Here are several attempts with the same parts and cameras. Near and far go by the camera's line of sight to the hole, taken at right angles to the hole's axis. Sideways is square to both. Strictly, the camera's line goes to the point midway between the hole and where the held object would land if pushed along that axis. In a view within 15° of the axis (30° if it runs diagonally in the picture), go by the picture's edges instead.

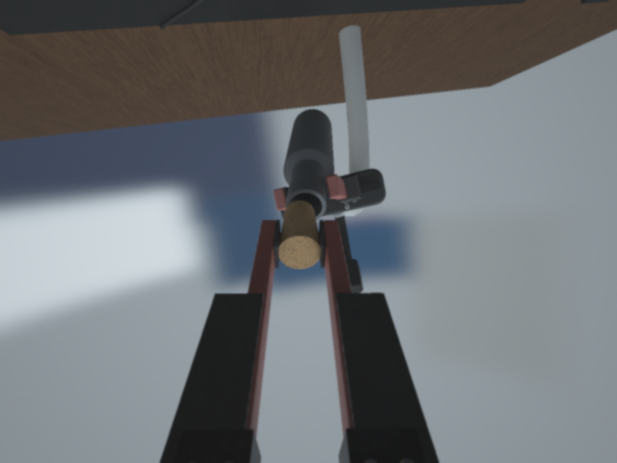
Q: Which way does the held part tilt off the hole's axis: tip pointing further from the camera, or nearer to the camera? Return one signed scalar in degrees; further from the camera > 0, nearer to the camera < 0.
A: 5

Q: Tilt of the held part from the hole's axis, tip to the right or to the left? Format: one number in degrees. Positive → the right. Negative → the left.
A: -3
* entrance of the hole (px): [305, 206]
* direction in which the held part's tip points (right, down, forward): [-0.01, -0.60, 0.80]
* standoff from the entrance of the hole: 7.5 mm

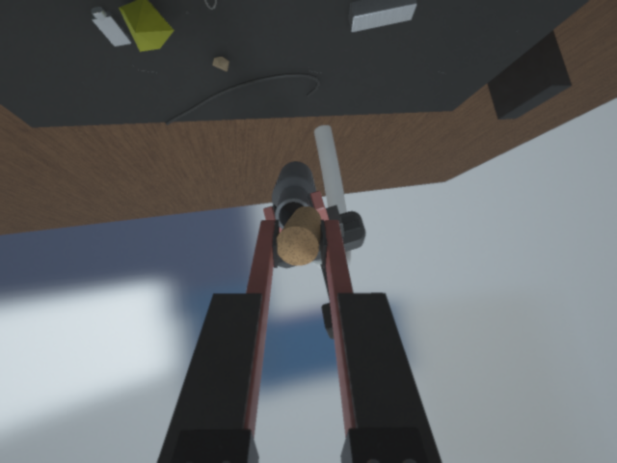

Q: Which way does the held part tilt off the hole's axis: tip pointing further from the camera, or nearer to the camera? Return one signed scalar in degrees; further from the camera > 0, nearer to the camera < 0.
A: -1

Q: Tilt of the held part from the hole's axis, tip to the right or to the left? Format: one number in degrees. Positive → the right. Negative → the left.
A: 9
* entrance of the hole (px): [293, 216]
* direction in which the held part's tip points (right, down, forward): [0.14, -0.40, 0.90]
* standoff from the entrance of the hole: 20.6 mm

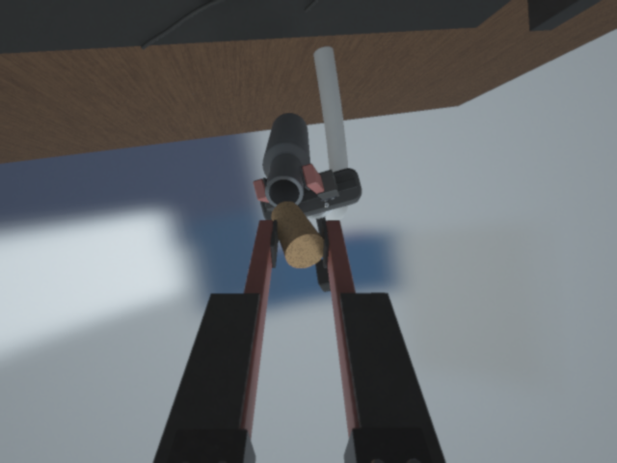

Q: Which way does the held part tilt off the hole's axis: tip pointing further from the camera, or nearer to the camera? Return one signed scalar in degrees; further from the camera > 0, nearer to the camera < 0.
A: 4

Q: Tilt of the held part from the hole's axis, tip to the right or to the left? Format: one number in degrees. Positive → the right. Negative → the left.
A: -18
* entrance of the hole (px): [284, 193]
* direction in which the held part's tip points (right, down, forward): [-0.32, -0.56, 0.76]
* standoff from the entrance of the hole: 23.1 mm

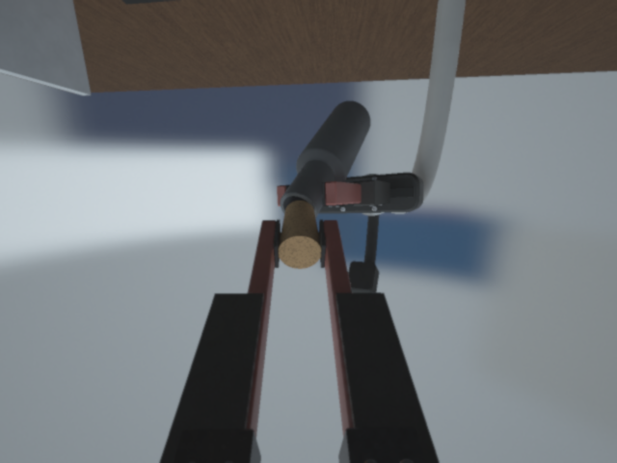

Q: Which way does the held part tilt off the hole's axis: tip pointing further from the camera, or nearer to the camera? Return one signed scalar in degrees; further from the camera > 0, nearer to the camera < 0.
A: 19

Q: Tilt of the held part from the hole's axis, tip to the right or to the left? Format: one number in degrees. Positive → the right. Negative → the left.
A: -15
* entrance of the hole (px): [298, 209]
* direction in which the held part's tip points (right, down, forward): [-0.01, -0.60, 0.80]
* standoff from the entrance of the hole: 6.2 mm

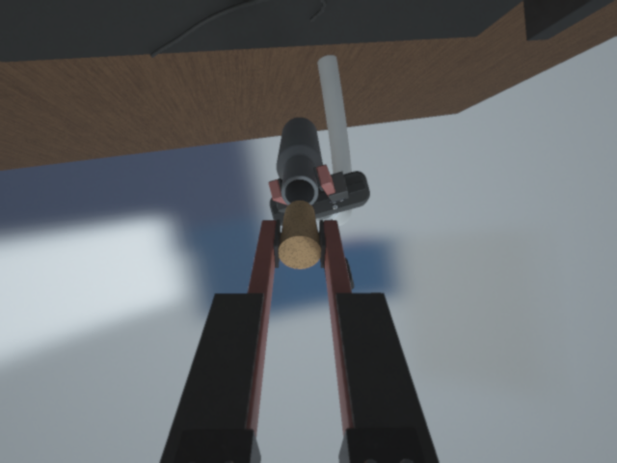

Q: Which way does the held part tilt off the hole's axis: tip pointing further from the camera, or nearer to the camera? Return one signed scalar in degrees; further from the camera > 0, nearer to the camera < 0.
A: 0

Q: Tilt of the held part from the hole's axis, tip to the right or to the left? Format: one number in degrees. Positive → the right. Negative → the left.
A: 0
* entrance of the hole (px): [299, 193]
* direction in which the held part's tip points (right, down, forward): [-0.01, -0.60, 0.80]
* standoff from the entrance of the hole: 26.5 mm

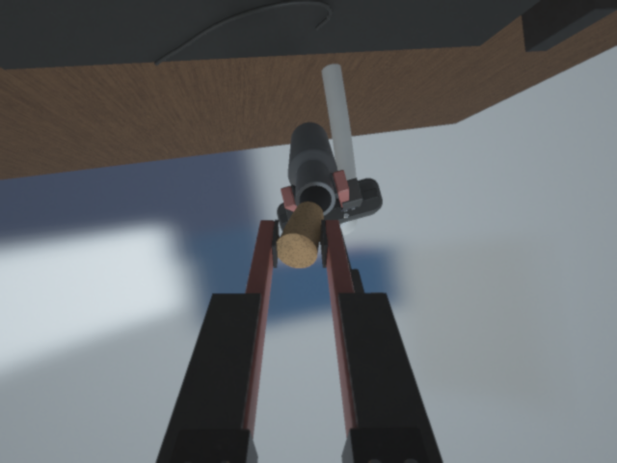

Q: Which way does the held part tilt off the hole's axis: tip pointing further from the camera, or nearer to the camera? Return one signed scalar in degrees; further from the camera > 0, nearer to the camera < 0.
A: 2

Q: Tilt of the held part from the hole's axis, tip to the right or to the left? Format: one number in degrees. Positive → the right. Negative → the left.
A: 11
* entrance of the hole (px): [315, 200]
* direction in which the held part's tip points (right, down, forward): [0.19, -0.56, 0.81]
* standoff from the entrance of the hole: 11.1 mm

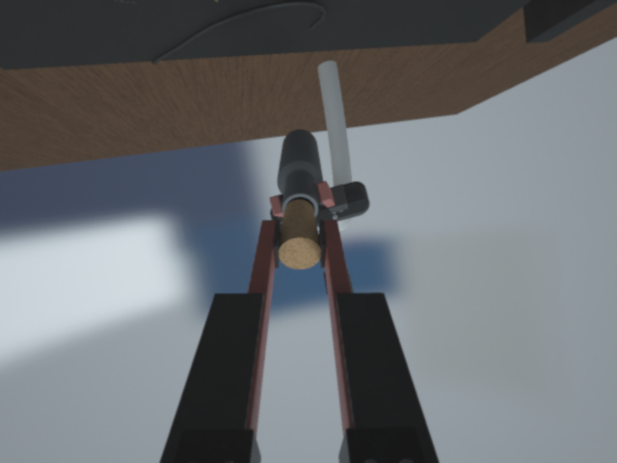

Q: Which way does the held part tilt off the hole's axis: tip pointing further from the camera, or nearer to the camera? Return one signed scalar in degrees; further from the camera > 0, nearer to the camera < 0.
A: -2

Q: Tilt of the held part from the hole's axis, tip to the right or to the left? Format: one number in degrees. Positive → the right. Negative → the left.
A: -1
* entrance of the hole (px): [300, 209]
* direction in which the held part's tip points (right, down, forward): [-0.03, -0.63, 0.77]
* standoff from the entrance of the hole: 22.6 mm

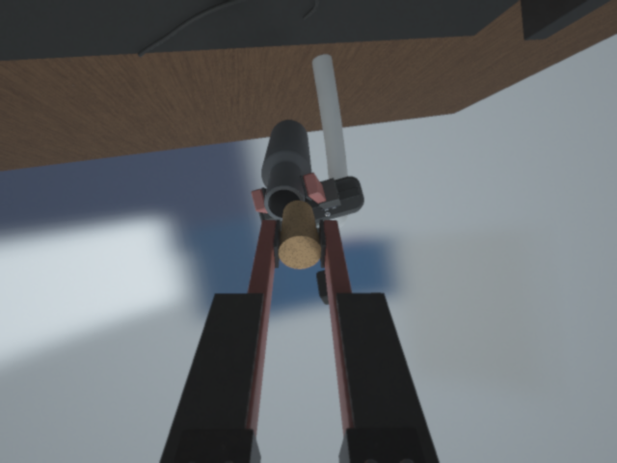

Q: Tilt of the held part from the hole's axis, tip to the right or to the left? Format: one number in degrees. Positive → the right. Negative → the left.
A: -1
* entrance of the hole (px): [284, 204]
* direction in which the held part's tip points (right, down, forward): [-0.04, -0.60, 0.80]
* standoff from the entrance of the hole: 7.7 mm
